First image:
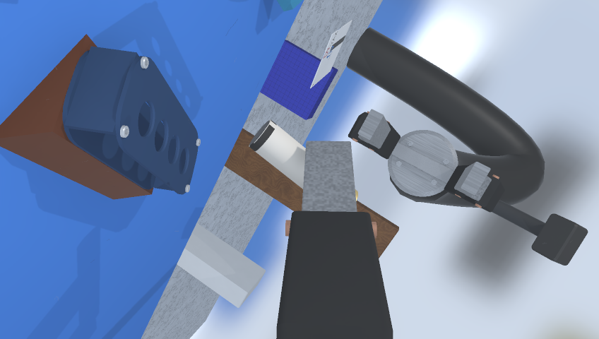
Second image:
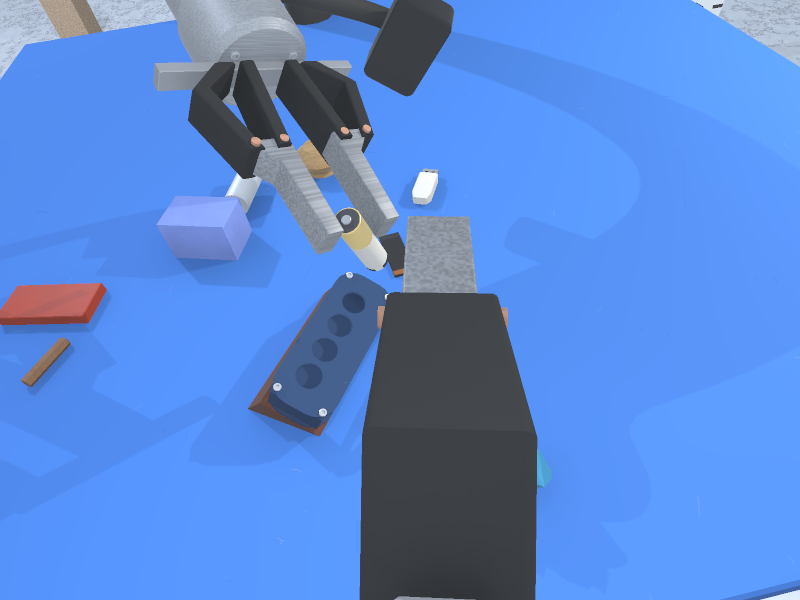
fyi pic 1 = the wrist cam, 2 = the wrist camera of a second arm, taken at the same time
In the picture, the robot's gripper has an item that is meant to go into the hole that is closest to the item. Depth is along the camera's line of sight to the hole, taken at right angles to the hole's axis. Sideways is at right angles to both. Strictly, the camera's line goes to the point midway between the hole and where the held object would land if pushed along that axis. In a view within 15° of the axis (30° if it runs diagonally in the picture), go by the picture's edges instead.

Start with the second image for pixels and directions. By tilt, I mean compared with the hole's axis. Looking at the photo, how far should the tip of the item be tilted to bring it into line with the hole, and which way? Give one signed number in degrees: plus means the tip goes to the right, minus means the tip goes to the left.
-25°

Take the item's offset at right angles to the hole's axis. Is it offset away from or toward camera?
Away

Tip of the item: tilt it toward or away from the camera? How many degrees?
Toward, 24°
